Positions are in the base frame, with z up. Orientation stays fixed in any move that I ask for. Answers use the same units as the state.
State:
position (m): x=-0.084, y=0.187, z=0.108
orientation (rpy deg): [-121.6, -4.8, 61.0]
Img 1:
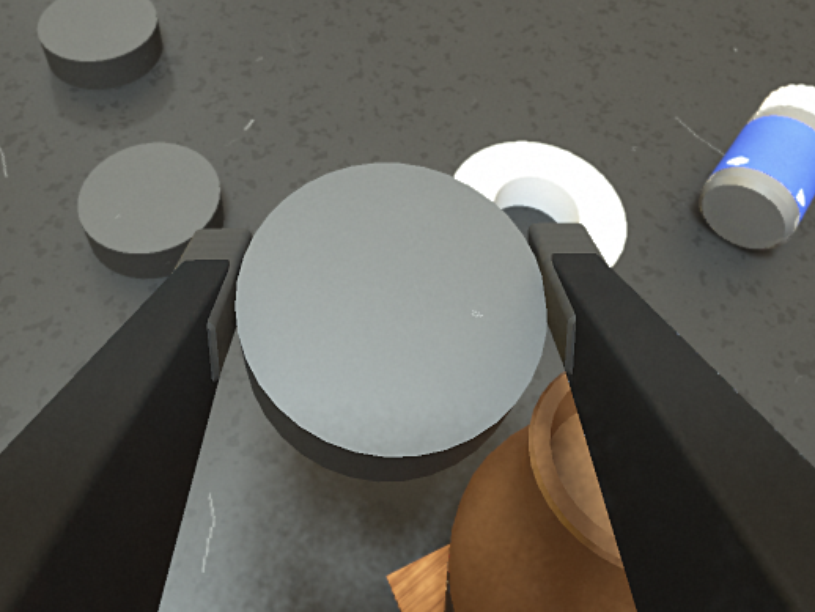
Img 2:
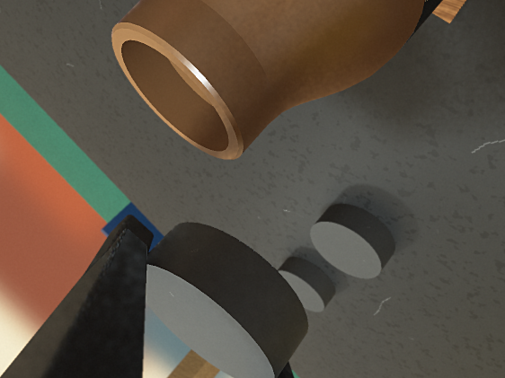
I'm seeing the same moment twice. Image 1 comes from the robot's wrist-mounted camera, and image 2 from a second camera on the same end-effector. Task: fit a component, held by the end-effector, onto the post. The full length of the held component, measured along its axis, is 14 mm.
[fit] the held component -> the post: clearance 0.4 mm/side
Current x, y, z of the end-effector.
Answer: x=-0.084, y=0.187, z=0.108
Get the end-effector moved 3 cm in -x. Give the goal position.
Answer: x=-0.114, y=0.187, z=0.108
